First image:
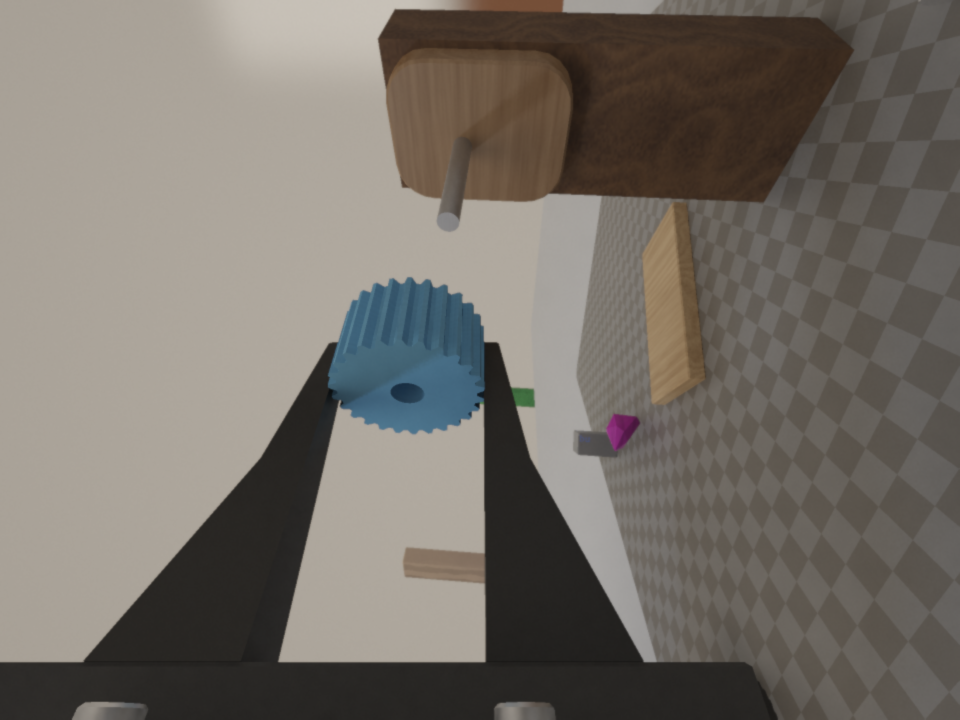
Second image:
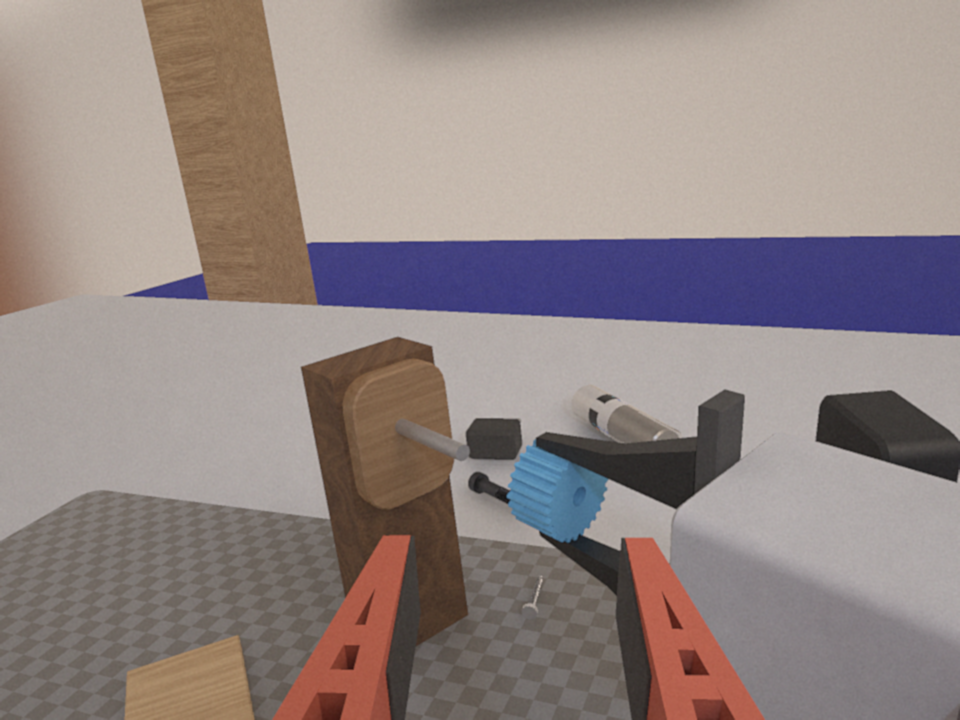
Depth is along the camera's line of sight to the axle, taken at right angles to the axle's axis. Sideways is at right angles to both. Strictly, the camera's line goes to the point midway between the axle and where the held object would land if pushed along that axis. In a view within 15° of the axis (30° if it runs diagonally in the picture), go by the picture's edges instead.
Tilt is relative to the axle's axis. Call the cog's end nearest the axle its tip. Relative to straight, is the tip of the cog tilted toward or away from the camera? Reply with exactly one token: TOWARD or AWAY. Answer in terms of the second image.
TOWARD

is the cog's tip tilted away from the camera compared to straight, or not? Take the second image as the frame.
no

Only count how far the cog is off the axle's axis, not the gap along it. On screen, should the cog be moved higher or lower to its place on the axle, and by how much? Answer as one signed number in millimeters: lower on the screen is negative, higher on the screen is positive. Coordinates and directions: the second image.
-2 mm

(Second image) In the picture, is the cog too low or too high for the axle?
It's too high in the picture.

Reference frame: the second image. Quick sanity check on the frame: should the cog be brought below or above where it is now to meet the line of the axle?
Below
